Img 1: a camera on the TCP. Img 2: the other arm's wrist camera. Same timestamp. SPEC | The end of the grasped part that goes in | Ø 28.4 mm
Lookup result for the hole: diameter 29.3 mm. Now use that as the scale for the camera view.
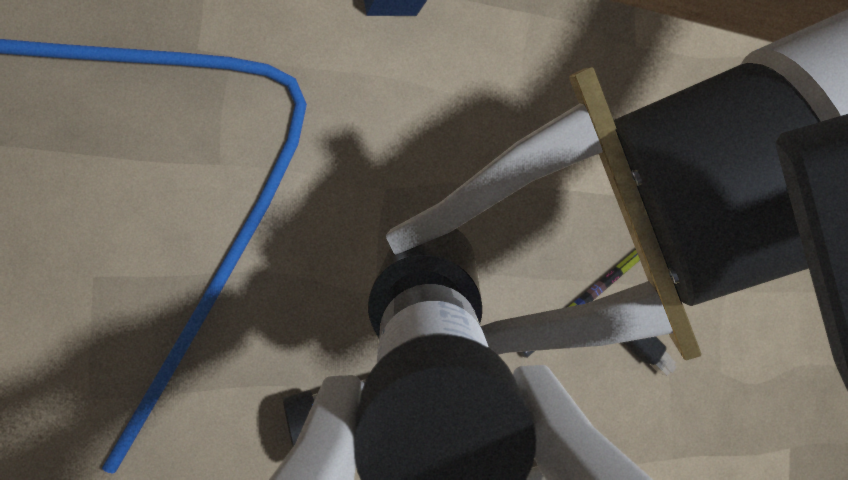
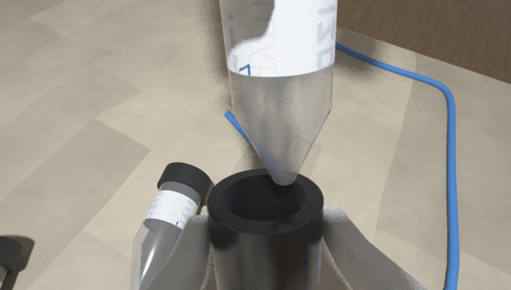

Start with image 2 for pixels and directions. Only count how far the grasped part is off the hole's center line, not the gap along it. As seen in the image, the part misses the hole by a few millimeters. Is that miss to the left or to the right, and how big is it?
To the right, 7 mm
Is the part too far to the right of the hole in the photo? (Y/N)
Y
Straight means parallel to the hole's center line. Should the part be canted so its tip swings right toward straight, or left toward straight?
Left
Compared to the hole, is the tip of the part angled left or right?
Right.
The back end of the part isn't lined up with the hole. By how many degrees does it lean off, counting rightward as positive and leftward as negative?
-2°
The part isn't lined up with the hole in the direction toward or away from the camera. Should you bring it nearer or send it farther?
Farther
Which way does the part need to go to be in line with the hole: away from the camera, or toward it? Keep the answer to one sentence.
It needs to go away from the camera.
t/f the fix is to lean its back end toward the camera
false
